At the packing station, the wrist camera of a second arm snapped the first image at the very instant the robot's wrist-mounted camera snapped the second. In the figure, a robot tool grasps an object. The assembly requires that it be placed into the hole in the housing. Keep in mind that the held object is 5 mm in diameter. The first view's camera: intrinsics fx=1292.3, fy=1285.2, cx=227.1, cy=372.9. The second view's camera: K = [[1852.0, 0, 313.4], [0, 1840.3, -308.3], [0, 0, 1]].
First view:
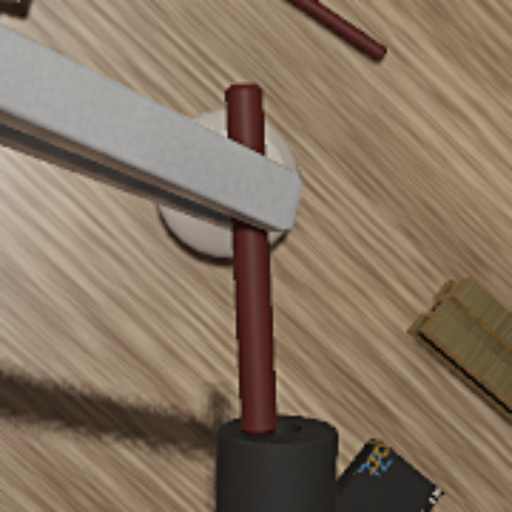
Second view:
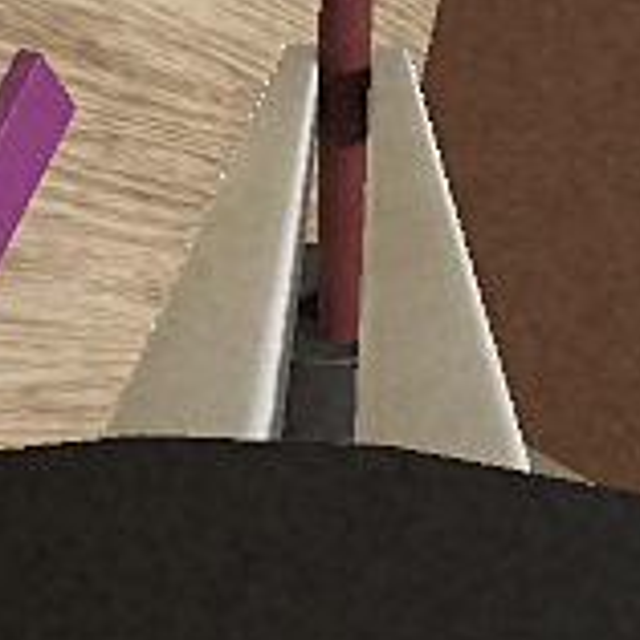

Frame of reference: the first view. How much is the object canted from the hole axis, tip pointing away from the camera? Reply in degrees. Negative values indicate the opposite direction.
-4.6
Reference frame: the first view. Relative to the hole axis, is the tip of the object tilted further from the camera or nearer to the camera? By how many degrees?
4.6° nearer
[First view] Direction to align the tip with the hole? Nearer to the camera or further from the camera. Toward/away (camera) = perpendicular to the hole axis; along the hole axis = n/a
further
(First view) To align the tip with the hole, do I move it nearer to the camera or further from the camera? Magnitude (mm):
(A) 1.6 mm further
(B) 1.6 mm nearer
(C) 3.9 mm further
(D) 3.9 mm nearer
C
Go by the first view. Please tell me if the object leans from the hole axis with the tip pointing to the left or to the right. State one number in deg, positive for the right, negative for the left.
+3.1
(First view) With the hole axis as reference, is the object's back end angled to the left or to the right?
left
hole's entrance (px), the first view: [277, 428]
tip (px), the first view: [259, 433]
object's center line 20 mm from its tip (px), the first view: [252, 287]
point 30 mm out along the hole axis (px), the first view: [280, 212]
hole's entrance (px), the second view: [325, 299]
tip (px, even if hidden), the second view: [341, 330]
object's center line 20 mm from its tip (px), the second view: [343, 188]
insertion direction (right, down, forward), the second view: [-0.10, 0.87, 0.49]
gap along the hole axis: 0.3 mm
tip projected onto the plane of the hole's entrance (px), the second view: [340, 332]
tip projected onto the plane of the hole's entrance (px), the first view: [259, 435]
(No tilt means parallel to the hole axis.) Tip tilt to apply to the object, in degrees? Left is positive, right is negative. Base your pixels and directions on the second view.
+5.6°
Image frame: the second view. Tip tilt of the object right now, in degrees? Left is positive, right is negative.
-5.6°
